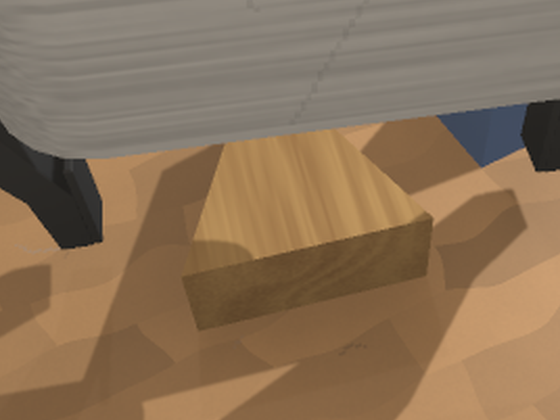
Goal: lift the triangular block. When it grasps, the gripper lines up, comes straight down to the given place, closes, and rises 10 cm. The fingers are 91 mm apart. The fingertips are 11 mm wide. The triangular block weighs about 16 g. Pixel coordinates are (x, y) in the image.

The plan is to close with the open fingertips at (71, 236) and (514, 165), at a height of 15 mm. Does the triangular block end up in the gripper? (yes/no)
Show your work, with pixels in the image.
Way in: clear.
The fingers overlap it by 6 mm from their tips.
Width at the pads: 38 mm
Once gripped, the pads press on it about 25° from head-on.
Weight: about 16 g
Center of mass: (292, 206), 2 mm horizontally from the middle of where it's gripped
The pads can hold that.
Answer: yes
